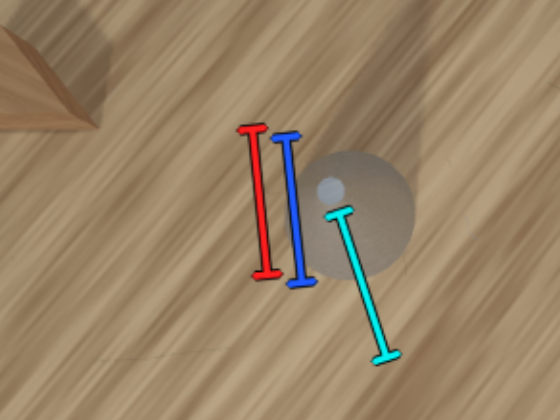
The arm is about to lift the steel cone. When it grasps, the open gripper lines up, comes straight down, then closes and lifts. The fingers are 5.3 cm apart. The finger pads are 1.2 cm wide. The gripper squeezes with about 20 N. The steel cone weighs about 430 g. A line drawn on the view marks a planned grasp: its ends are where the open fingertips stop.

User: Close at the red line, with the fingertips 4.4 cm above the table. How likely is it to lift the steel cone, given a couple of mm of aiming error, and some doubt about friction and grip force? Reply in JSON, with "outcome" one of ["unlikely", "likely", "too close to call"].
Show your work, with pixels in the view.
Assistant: Open fingertips: (252, 129) and (267, 274)
Way in: clear.
Between the pads: nothing. They close 1.1 cm to the side of it.
Answer: {"outcome": "unlikely"}
